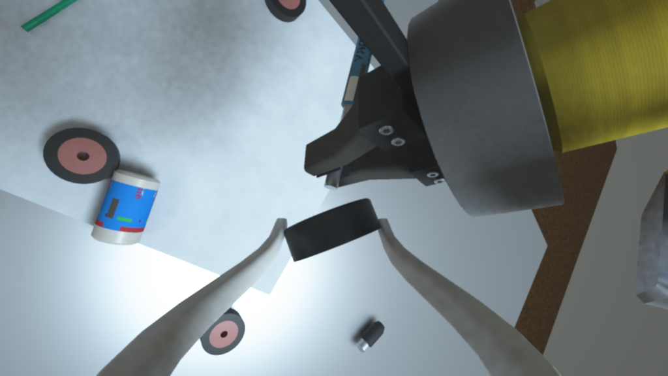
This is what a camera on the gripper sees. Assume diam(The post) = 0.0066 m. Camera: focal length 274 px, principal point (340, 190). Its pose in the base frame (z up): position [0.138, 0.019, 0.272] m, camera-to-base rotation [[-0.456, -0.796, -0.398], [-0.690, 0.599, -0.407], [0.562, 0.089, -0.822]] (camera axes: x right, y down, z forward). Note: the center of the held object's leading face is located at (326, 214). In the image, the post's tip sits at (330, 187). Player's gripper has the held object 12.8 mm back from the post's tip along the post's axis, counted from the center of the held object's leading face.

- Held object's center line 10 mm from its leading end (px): (334, 235)
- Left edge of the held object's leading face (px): (283, 231)
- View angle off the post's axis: 75°
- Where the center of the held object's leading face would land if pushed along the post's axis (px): (333, 188)
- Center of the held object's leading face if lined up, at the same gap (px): (324, 213)
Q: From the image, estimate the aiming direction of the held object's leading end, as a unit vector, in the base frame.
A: [0.84, -0.36, -0.40]
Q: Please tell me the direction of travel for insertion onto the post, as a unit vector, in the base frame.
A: [0.55, -0.82, -0.17]
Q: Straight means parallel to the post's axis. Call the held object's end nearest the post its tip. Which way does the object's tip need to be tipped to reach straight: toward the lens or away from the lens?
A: Away from the lens, by 4°.
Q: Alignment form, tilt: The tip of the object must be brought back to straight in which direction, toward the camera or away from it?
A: The tip must be brought back 4° away from the camera.
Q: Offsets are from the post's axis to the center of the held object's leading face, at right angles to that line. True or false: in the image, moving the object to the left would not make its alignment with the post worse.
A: True
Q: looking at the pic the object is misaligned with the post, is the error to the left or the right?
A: to the right
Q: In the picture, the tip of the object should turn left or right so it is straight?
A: right
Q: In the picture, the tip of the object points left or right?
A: left
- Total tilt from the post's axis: 34°
